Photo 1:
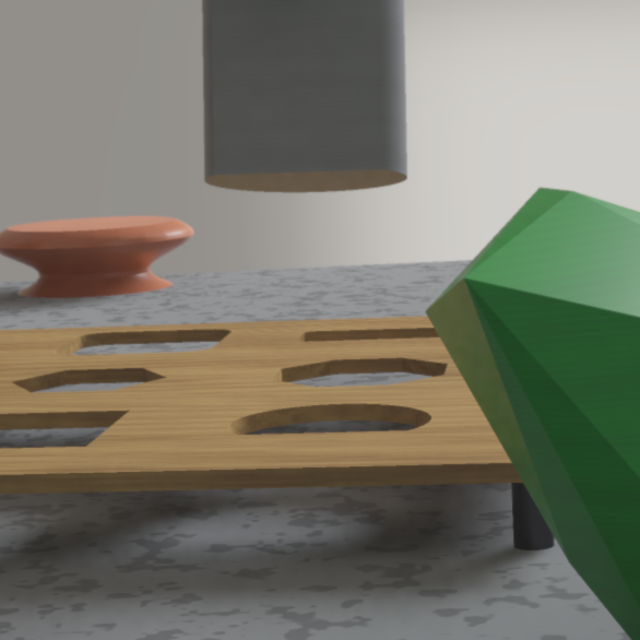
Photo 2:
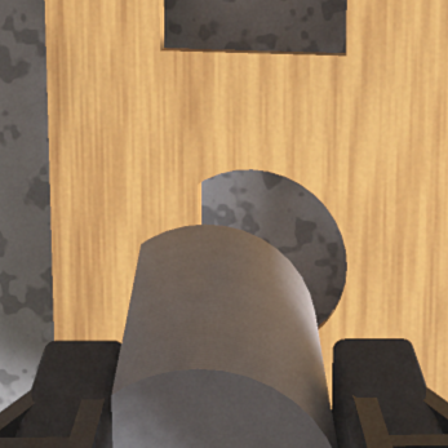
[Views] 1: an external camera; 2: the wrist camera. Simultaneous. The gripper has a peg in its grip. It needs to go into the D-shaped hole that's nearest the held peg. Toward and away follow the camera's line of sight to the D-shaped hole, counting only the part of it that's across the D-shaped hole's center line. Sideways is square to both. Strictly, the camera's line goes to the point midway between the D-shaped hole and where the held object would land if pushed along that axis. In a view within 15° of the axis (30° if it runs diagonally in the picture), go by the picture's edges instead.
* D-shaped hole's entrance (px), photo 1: (329, 421)
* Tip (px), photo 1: (306, 179)
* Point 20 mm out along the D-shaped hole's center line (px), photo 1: (322, 276)
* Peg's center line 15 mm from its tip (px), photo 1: (304, 69)
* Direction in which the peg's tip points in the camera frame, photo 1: [0.02, 1.00, -0.06]
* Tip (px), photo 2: (205, 330)
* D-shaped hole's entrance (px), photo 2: (252, 262)
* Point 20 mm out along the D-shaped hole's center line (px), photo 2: (226, 307)
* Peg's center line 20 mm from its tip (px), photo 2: (202, 396)
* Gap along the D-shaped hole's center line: 33 mm
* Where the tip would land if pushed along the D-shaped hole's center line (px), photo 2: (251, 251)
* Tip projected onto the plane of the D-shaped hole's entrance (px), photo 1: (318, 422)
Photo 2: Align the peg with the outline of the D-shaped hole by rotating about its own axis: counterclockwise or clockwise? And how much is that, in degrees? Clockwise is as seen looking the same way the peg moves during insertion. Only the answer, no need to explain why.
0°
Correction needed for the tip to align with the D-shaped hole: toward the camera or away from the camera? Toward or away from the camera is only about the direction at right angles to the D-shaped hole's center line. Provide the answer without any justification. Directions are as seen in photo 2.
Away
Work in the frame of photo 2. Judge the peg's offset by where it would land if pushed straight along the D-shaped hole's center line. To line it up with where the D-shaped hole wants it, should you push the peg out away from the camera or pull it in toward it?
Push out
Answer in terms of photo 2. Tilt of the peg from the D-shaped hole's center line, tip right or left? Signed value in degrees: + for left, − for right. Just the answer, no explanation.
10
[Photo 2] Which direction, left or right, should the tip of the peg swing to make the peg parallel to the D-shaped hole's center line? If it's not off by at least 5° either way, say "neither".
Right
